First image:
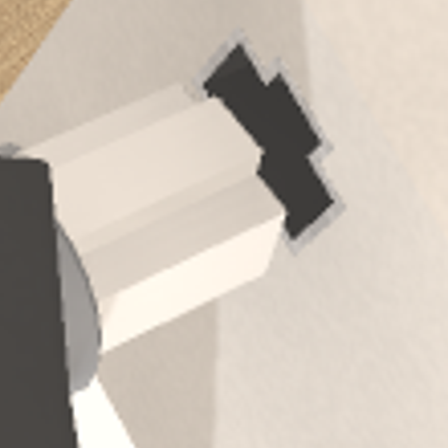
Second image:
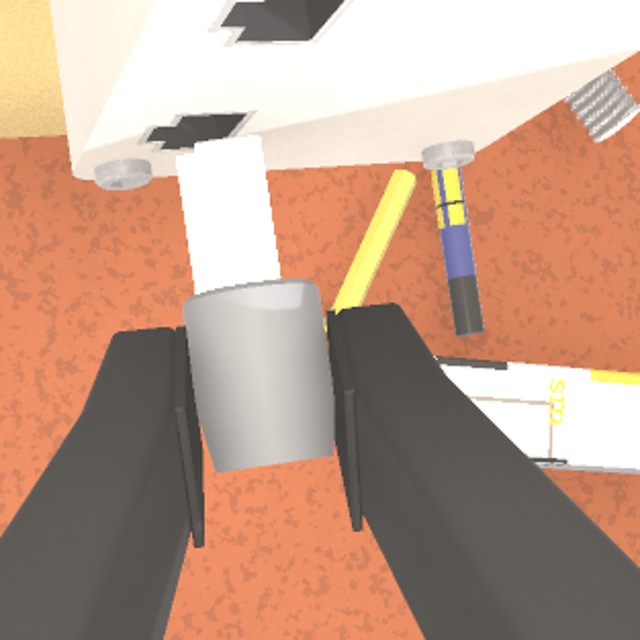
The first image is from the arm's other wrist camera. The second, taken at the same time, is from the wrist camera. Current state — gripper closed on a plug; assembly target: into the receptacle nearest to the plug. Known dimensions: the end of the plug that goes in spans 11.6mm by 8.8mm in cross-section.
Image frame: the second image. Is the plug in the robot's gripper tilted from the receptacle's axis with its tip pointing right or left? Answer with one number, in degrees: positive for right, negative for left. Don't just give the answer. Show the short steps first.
Tip at [228, 152]
30 mm back along its center line: [270, 434]
If it were straight, that would be at [266, 435]
The difference has a component of 4.0 px right
At about 9.51 px/mm, that's 4.0 / 9.51 = 0.4 mm
Its rear end leans asin(0.4 / 30) = 1° that way, so its tip points left
Answer: -1

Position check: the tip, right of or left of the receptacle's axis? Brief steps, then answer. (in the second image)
Tip at [228, 152], receptacle at [201, 132]
Gap along the axis ≈ 2.4 mm
Pushed straight in, it lands at [225, 129]
Its miss has a component of 24.0 px right
Scale that way ≈ 9.53 px/mm
Offset = 24.0 / 9.53 = 2.5 mm
Answer: Right

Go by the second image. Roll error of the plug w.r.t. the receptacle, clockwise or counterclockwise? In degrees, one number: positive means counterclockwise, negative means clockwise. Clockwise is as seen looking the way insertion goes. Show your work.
Across its tip, its midline runs from [187, 158] to [270, 146]
Matched to the receptacle, that would run from [188, 155] to [268, 149]
So it's rolled about 17° counterclockwise
Answer: 17

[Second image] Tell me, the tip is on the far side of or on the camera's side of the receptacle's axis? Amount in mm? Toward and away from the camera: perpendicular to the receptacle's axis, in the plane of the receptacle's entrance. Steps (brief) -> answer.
The second image: tip at [228, 152], receptacle at [201, 132]
The first image: tip at [225, 176], receptacle at [266, 142]
Let g be the gap along the axis, d the offset away from the second image's camera, and s the offset to the right in the second image
s ≈ 2.5 mm
In the second image it looks 2.4 mm out along the axis: 0.96 g + 0.27 d = 2.4
In the first image it looks 0.9 mm across the axis (down is positive): -0.88 d + 0.47 s = 0.9
Solving: g = 2.4 mm, d = 0.3 mm
Answer: Far side, 0.3 mm

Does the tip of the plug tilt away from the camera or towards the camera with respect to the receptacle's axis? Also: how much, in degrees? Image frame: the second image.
0°
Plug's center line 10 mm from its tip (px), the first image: [96, 235]
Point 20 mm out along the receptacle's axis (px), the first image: [2, 260]
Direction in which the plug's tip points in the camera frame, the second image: [-0.15, -0.99, 0.00]
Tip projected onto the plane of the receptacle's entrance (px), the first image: [255, 162]
